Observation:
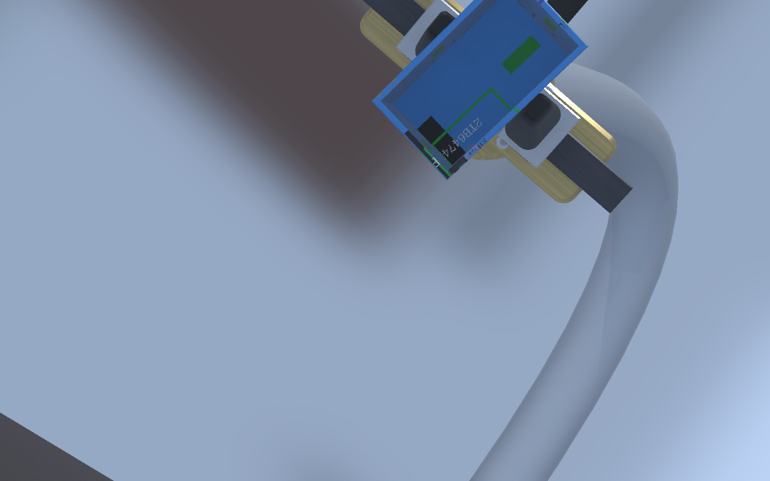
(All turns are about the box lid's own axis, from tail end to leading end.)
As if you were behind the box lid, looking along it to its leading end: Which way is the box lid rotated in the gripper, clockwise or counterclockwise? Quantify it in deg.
counterclockwise, 6 deg
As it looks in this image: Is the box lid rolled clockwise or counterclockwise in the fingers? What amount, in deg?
clockwise, 6 deg
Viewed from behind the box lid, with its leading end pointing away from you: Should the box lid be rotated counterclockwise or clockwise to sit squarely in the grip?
clockwise
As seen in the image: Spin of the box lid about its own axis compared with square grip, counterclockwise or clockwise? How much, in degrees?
clockwise, 6 deg
